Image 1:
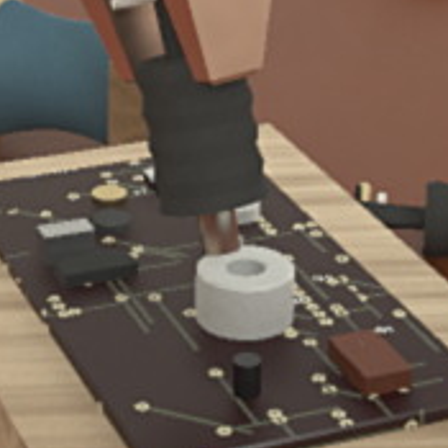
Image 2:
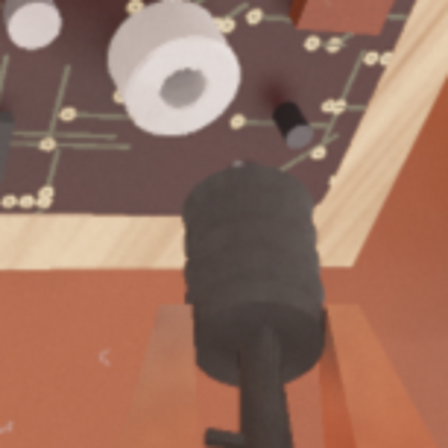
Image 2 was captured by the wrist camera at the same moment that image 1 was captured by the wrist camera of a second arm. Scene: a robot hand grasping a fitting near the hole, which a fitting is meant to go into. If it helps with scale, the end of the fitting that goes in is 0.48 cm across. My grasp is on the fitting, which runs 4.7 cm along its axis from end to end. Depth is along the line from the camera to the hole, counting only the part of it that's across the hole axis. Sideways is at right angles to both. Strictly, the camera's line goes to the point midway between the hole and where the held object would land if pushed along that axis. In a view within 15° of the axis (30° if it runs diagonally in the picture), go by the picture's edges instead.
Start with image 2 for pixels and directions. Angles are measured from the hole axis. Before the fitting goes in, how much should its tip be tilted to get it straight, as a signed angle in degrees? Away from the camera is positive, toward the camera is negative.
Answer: -7°

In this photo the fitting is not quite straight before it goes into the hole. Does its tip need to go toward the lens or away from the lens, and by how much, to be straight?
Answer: Toward the lens, 7°

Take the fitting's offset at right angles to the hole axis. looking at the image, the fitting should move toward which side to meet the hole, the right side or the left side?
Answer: the left side

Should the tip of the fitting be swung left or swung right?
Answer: It should be swung left.

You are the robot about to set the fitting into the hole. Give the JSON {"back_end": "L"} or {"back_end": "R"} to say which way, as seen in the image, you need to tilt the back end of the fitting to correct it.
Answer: {"back_end": "R"}

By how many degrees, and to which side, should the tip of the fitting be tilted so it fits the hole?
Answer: 15° to the left

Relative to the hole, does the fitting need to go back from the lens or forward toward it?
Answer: Forward toward the lens, 9.3 mm.

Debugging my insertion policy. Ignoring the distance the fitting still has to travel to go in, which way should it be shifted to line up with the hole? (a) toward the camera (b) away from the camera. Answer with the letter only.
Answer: a

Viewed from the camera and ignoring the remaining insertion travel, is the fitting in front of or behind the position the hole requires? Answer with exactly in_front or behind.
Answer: behind
